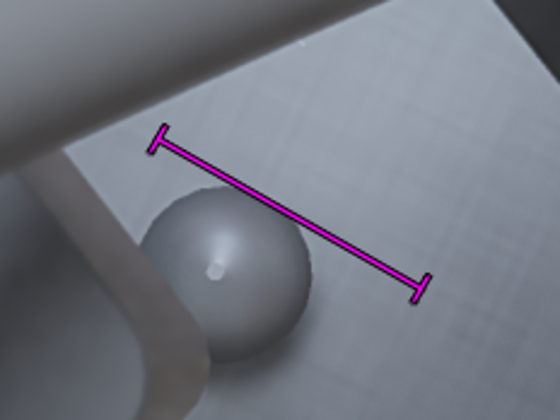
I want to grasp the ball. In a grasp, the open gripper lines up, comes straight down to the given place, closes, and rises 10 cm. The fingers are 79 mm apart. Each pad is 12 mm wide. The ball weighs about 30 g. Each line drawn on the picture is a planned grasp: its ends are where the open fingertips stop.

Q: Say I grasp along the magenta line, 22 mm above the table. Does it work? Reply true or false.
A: false
